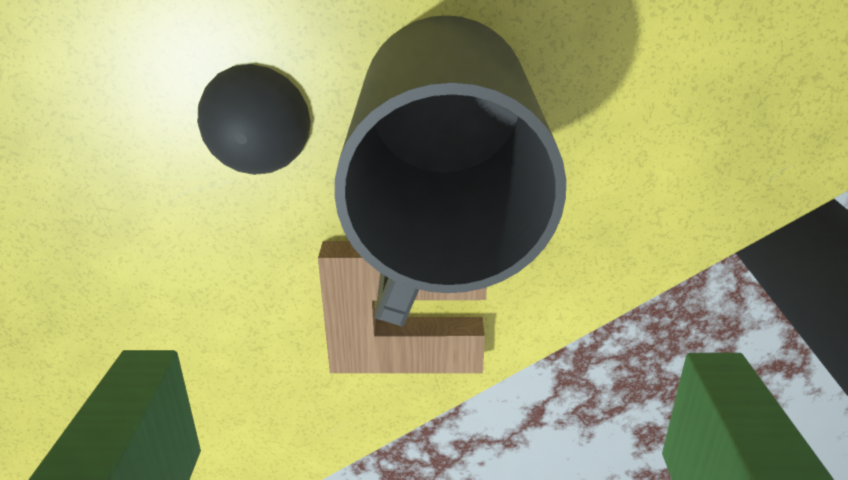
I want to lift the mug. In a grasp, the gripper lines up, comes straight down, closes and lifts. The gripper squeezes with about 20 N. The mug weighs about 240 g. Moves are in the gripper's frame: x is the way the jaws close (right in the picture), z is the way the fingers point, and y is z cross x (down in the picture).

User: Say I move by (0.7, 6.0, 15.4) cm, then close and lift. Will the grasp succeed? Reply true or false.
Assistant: true
